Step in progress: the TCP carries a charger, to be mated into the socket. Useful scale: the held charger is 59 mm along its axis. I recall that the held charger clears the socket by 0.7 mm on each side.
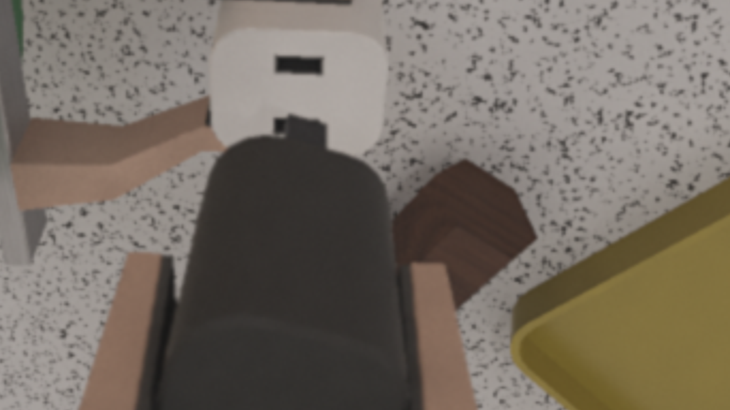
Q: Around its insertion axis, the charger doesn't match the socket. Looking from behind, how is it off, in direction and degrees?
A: Clockwise by 14°
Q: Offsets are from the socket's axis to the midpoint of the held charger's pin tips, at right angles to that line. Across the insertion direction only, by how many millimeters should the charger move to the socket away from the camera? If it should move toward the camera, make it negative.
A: +2.1 mm
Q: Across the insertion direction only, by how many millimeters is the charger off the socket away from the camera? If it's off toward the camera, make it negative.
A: -2.1 mm
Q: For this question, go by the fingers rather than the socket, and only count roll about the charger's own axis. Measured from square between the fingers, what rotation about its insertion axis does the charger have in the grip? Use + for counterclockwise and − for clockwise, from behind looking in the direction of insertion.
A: -14°
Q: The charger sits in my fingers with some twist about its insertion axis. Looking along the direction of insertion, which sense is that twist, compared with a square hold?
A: Clockwise
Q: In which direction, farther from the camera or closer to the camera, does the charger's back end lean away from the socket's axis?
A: closer
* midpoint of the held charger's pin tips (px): (295, 156)
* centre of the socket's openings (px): (297, 96)
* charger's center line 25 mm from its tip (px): (289, 242)
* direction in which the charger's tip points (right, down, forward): [0.03, -0.51, 0.86]
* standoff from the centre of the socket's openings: 20.9 mm
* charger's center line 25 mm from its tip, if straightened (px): (290, 262)
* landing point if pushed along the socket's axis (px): (298, 86)
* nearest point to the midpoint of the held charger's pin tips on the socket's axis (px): (294, 167)
